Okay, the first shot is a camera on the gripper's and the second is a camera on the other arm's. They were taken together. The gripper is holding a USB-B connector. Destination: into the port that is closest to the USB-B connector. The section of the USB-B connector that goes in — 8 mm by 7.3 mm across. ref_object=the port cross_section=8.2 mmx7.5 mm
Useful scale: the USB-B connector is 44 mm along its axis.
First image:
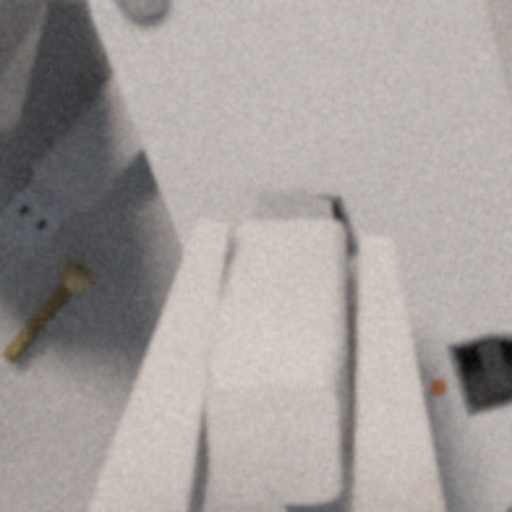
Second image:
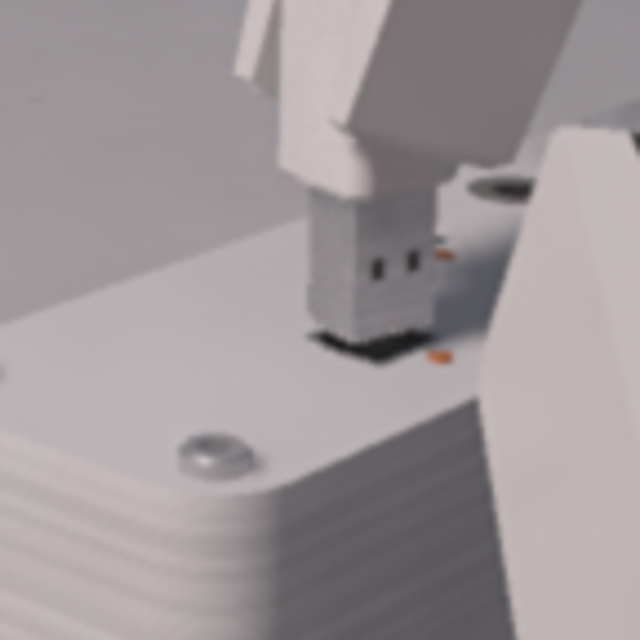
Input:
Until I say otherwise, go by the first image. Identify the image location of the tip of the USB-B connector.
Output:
(297, 227)
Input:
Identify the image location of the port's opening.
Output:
(311, 236)
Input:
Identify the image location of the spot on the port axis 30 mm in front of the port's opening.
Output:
(302, 374)
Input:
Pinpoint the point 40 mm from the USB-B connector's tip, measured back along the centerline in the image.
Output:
(276, 420)
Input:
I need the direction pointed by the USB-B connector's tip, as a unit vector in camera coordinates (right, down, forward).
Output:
[-0.01, -0.39, 0.92]
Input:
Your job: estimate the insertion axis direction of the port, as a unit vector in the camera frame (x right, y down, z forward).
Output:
[-0.02, -0.42, 0.91]
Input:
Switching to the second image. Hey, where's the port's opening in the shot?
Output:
(372, 339)
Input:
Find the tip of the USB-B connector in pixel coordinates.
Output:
(363, 320)
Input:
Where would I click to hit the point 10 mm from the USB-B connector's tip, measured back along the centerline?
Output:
(367, 200)
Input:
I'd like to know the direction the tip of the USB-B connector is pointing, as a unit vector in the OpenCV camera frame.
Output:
[0.02, 0.95, 0.30]
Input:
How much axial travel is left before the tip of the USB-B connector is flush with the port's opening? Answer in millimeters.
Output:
2.3 mm
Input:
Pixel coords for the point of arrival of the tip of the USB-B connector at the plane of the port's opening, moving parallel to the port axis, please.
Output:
(362, 348)
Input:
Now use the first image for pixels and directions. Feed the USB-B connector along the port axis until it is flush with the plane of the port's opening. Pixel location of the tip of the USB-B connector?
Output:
(298, 218)
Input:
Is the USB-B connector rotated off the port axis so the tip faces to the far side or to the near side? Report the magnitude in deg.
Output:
far side, 1.3°
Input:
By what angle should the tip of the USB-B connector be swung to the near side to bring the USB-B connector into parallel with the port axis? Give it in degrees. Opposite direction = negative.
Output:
1.3
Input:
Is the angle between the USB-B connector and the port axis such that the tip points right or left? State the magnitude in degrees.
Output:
right, 0.4°
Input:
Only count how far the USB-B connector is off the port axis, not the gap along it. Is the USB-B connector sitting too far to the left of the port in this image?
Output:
Yes
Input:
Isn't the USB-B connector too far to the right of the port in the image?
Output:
No
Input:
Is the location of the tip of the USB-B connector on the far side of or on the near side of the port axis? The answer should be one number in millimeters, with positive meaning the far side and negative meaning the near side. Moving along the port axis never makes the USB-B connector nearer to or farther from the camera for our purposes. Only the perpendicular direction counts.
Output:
-1.8
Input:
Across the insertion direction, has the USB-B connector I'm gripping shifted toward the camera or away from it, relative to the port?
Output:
It has shifted toward the camera.
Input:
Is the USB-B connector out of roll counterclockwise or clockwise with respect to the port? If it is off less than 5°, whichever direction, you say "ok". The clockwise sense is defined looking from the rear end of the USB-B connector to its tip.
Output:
clockwise
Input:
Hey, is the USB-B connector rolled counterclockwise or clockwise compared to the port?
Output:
clockwise
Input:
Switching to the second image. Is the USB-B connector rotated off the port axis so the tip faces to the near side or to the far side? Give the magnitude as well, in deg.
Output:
far side, 1.0°
